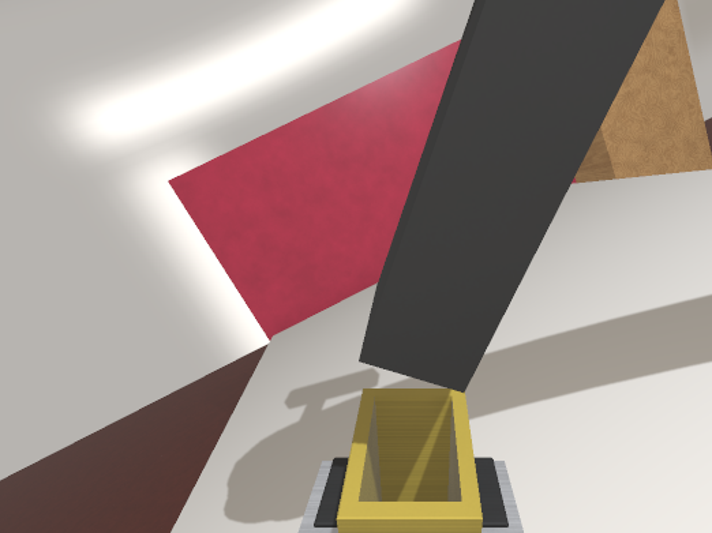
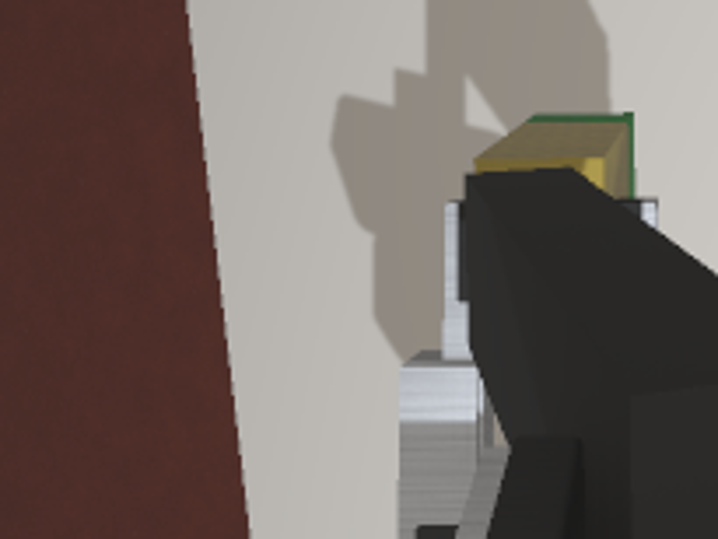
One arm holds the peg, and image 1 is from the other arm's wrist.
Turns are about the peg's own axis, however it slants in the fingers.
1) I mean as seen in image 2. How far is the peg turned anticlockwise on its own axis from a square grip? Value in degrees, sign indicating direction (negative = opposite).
0
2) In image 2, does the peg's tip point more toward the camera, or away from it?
Away
